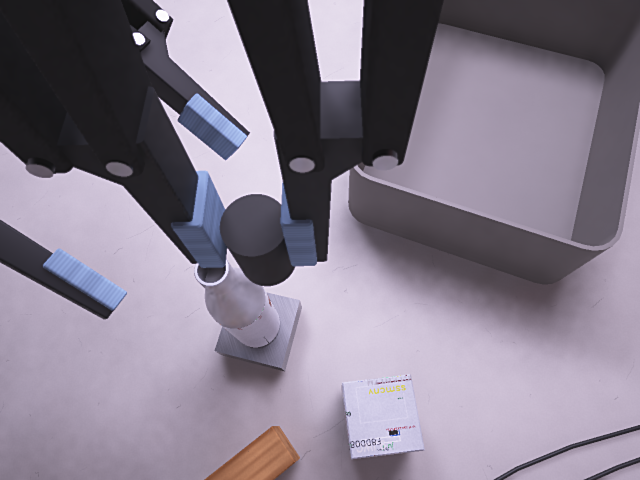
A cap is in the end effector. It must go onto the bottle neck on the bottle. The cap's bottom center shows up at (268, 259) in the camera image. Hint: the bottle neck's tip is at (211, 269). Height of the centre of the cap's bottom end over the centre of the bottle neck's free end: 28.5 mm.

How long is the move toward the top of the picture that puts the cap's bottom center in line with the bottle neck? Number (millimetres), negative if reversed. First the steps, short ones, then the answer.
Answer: Bottom at (268, 259), bottle neck at (211, 269)
Gap along the axis ≈ 28.5 mm
Pushed straight on, it lands at (279, 283)
Its miss has a component of 15.5 px toward the bottom of the picture
Scale that way ≈ 2.4 px/mm
Offset = 15.5 / 2.4 = 6.5 mm
Final answer: +6.5
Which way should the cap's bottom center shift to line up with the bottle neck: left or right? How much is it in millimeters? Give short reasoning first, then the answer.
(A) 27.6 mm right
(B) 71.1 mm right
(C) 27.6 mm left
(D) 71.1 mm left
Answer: Bottom at (268, 259), bottle neck at (211, 269)
Gap along the axis ≈ 28.5 mm
Pushed straight on, it lands at (279, 283)
Its miss has a component of 68.7 px right
Scale that way ≈ 2.49 px/mm
Offset = 68.7 / 2.49 = 27.6 mm
Final answer: C
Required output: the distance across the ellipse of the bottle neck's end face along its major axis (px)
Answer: 37 px
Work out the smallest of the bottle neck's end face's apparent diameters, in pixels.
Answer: 32 px
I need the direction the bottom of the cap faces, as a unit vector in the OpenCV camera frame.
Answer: [0.04, 0.38, 0.92]
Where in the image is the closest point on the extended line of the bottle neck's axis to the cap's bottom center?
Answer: (189, 242)
